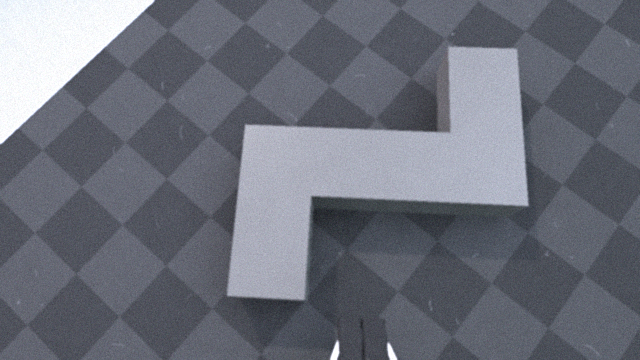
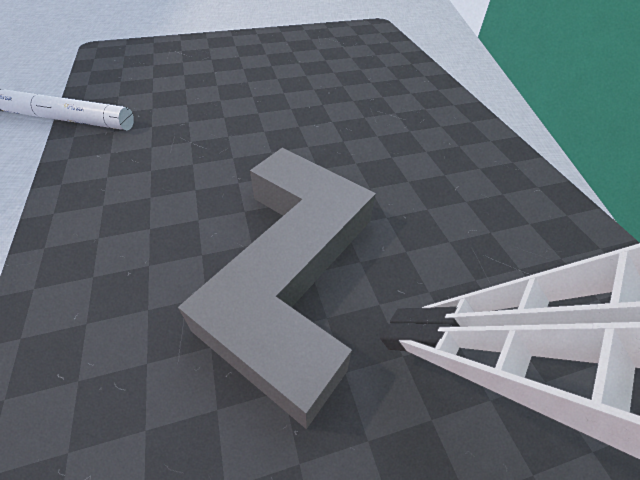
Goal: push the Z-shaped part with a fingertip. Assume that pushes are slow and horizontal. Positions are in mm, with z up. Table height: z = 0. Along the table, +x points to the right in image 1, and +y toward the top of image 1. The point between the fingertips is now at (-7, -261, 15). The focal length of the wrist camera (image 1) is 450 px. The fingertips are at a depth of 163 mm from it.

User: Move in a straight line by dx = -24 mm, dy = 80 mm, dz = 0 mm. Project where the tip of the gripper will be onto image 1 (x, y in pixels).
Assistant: (297, 122)

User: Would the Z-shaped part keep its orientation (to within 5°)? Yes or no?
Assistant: No

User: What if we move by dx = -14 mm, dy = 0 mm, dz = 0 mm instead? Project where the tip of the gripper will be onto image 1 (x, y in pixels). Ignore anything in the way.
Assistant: (321, 324)

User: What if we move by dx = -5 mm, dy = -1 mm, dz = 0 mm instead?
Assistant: (346, 327)
